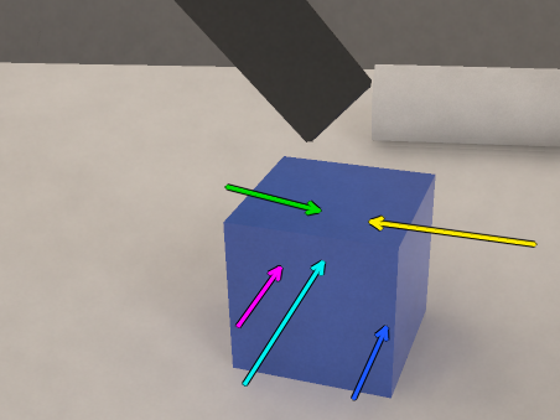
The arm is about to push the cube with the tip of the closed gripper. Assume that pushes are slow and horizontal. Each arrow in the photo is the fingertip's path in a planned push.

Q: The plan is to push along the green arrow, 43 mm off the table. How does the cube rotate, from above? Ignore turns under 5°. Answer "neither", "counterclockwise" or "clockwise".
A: clockwise
